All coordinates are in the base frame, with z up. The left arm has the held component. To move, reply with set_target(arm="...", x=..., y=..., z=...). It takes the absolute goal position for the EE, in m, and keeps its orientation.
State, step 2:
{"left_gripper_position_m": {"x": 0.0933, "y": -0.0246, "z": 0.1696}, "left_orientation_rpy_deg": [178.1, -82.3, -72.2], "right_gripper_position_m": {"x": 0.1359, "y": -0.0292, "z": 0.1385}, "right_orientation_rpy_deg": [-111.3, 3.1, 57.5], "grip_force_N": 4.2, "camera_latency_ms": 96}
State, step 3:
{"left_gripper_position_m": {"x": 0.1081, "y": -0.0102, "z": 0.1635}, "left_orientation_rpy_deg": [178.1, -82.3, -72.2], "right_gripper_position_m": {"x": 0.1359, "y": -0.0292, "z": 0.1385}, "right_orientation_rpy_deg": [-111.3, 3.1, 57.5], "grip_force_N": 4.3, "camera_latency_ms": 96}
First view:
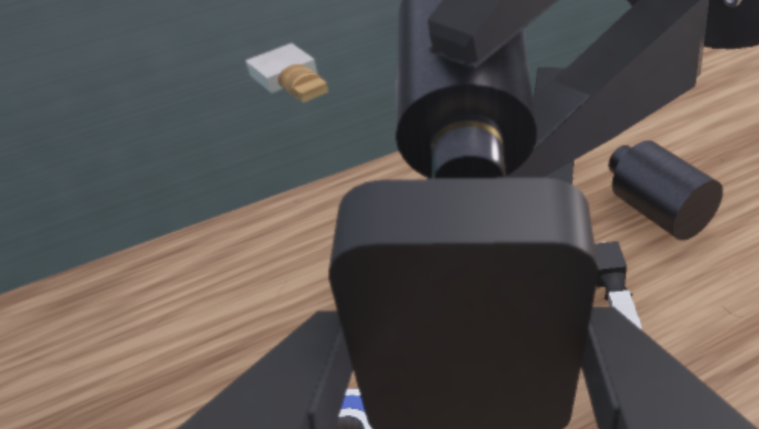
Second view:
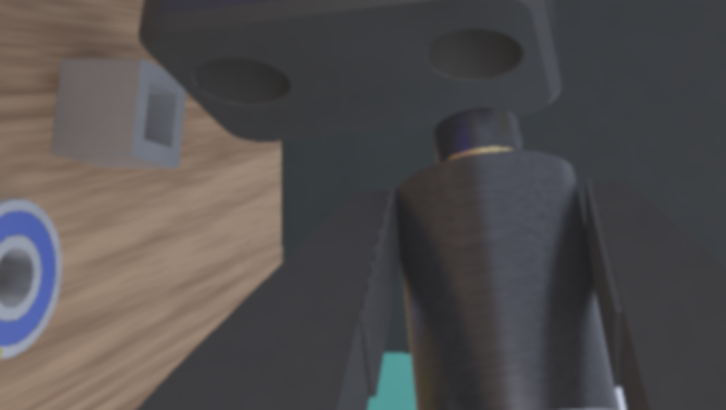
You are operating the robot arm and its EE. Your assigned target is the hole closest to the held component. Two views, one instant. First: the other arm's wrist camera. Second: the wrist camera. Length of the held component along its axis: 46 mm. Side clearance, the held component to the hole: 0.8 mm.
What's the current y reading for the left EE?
-0.0102
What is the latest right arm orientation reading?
[-111.3, 3.1, 57.5]
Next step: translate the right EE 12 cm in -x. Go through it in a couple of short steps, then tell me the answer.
Now at {"x": 0.1359, "y": -0.0292, "z": 0.1385}
Move by {"x": -0.1200, "y": 0.0000, "z": 0.0000}
x: 0.1359 - 0.1200 = 0.0159
y: -0.0292 + 0.0000 = -0.0292
z: 0.1385 + 0.0000 = 0.1385
=> set_target(arm="right", x=0.0159, y=-0.0292, z=0.1385)
